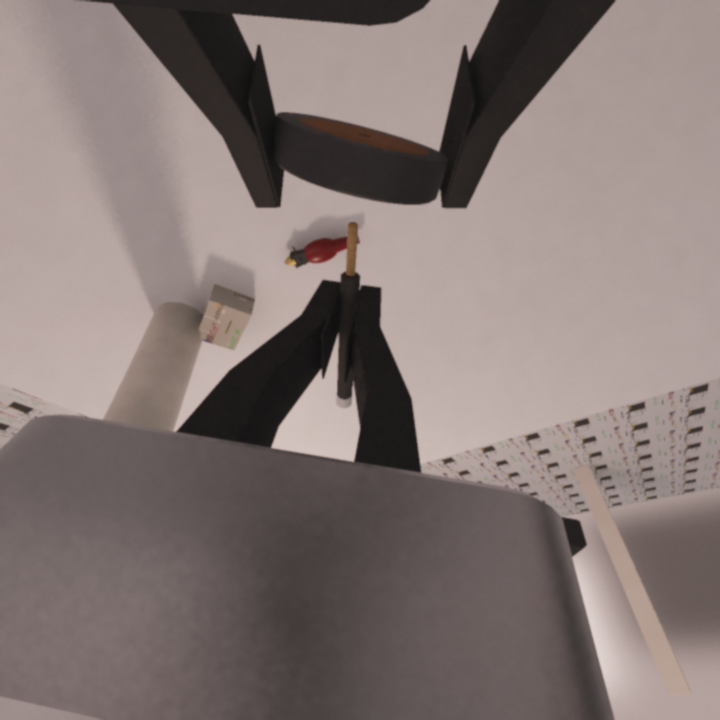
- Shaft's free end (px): [353, 223]
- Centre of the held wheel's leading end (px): [357, 177]
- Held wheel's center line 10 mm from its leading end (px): [364, 139]
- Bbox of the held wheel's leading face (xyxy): [273, 153, 436, 206]
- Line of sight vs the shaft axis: 71 degrees
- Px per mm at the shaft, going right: 3.1
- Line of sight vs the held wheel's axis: 79 degrees
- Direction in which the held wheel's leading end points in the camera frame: [-0.21, 0.77, 0.60]
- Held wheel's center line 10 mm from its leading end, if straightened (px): [359, 139]
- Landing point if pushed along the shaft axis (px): [355, 221]
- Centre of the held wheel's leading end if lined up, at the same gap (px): [355, 178]

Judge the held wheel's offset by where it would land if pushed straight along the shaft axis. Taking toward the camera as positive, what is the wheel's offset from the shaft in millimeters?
-1.6 mm

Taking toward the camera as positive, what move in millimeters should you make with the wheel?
1.6 mm

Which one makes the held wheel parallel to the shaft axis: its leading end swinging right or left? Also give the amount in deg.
Right, 9 degrees

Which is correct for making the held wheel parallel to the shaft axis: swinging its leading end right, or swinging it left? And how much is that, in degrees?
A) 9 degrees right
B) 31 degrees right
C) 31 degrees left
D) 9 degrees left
A

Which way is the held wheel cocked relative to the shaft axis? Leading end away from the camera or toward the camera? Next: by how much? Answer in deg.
Toward, 2 degrees

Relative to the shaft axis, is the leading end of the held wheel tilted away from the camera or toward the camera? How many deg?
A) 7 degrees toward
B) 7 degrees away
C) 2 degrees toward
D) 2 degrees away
C
